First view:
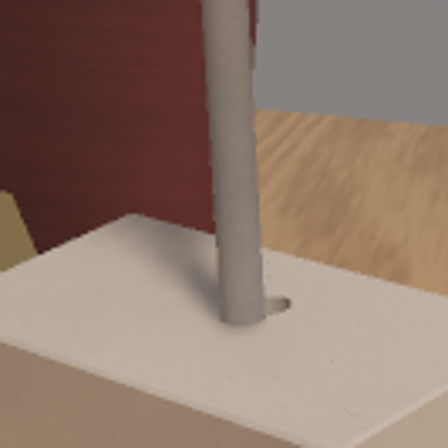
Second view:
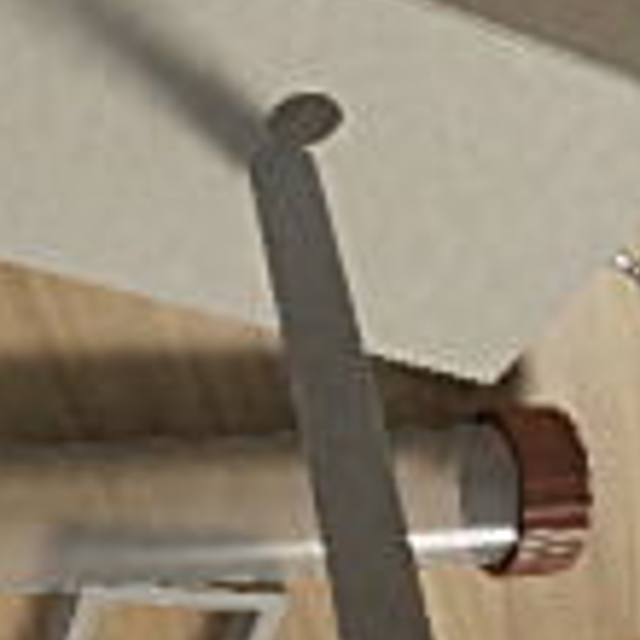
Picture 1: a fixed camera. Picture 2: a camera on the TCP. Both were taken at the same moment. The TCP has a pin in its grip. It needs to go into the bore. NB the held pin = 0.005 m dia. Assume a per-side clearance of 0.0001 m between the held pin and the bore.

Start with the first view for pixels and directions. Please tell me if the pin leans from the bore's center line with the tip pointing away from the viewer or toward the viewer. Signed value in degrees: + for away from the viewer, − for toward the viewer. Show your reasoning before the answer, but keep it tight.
If it were straight, the pin would be seen about 66° from end-on
It's seen about 73° from end-on
Its back end leans 73 - 66 = 7° away from the viewer, so its tip points toward the viewer
So: -7

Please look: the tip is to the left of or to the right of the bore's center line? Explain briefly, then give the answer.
Tip at (243, 318), bore at (269, 305)
Gap along the axis ≈ 0.5 mm
Pushed straight in, it lands at (243, 322)
Its miss has a component of 27.6 px to the left
Scale that way ≈ 8.86 px/mm
Offset = 27.6 / 8.86 = 3.1 mm
So: left

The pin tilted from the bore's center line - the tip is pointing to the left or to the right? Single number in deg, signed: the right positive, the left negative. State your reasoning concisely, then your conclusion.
Tip at (243, 318)
30 mm back along its center line: (227, 52)
If it were straight, that would be at (206, 61)
The difference has a component of 21.7 px to the right
At about 9.33 px/mm, that's 21.7 / 9.33 = 2.3 mm
Its back end leans asin(2.3 / 30) = 4° that way, so its tip points to the left
So: -4

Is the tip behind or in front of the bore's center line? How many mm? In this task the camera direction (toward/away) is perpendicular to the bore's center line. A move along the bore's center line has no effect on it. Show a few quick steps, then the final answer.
The first view: tip at (243, 318), bore at (269, 305)
The second view: tip at (282, 171), bore at (305, 119)
Let g be the gap along the axis, d the offset away from the first view's camera, and s the offset to the right in the first view
s ≈ -3.1 mm
In the first view it looks -1.0 mm out along the axis: 0.92 g + 0.4 d = -1.0
In the second view it looks 3.4 mm out along the axis: 0.7 g - 0.69 d - 0.15 s = 3.4
Solving: g = 0.5 mm, d = -3.7 mm
So: in front, 3.7 mm
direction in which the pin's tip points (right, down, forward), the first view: [0.04, 0.95, 0.30]
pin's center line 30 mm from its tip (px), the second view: (356, 497)
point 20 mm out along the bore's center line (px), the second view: (345, 348)
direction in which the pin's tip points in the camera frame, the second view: [-0.04, -0.68, 0.73]
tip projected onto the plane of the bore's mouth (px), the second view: (282, 166)
